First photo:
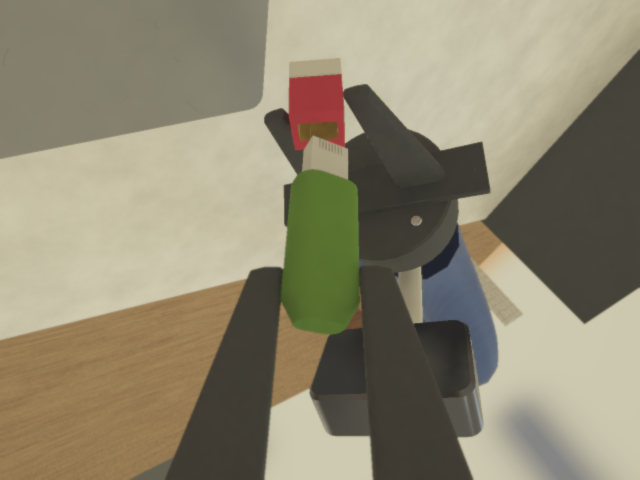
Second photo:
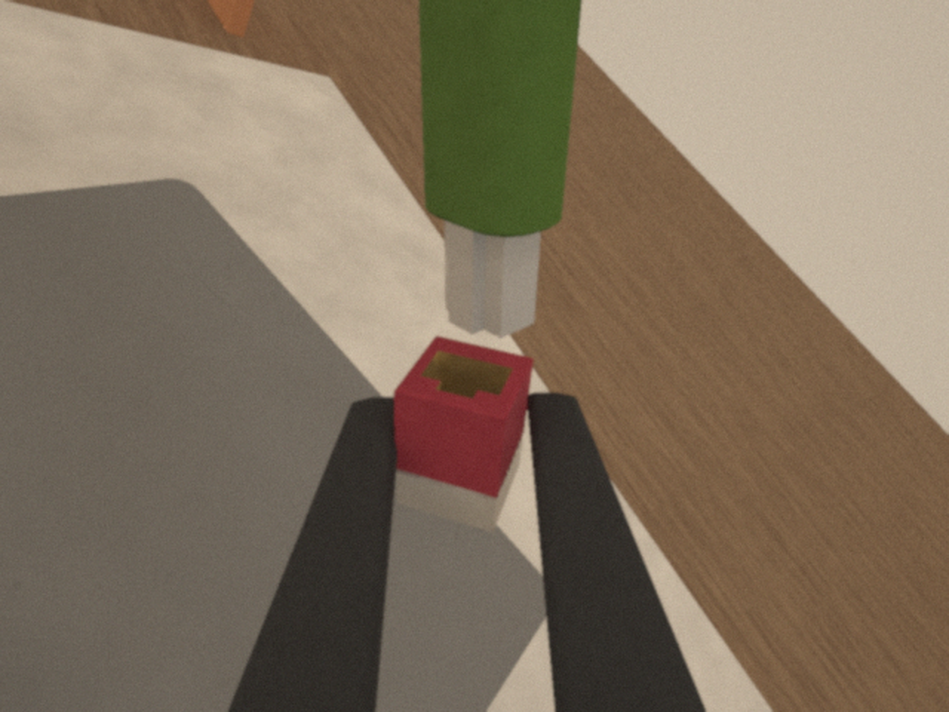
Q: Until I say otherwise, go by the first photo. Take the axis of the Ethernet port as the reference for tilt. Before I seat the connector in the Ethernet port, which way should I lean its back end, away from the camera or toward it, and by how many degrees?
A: Away from the camera, by 2 degrees.
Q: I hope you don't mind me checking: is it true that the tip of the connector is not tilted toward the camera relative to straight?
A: Yes
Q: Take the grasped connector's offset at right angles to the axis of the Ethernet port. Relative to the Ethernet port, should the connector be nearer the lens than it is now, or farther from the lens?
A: Farther
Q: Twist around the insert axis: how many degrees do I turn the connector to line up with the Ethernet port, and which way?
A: 29°, counterclockwise
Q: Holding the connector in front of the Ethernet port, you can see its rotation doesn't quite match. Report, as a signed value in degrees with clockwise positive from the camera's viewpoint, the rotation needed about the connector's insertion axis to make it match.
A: -29 degrees
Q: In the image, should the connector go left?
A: Yes
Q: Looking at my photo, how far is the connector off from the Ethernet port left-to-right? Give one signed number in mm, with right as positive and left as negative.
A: +2.1 mm
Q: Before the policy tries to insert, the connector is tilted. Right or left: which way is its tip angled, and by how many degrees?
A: Right, 3 degrees
